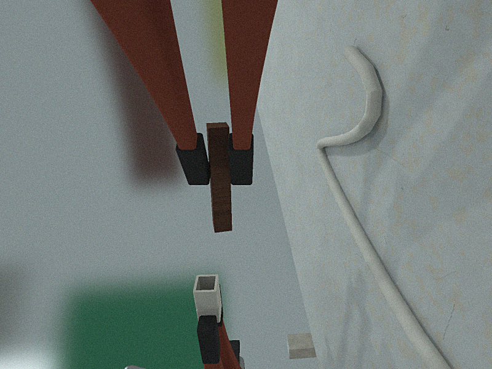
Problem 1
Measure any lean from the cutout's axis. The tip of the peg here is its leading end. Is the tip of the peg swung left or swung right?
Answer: It's swung left.

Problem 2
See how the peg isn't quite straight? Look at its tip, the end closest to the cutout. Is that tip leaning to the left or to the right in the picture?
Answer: Left

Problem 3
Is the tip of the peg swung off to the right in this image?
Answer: No.

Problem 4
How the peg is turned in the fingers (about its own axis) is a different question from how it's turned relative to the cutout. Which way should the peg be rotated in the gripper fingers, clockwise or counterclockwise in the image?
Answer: Clockwise

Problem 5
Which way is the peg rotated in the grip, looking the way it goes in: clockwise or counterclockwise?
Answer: counterclockwise

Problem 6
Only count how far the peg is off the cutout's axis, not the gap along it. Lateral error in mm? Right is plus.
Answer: 11 mm

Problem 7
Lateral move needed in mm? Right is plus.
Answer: -11 mm

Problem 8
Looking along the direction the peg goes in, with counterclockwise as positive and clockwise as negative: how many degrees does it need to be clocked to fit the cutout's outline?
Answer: -12.2°

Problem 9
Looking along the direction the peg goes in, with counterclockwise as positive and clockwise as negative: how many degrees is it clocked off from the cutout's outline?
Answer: 12.2°

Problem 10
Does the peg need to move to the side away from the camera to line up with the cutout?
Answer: No

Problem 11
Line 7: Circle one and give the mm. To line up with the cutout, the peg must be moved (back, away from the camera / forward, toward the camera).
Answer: Forward, toward the camera, 7 mm

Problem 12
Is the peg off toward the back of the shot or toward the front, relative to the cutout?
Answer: Toward the back
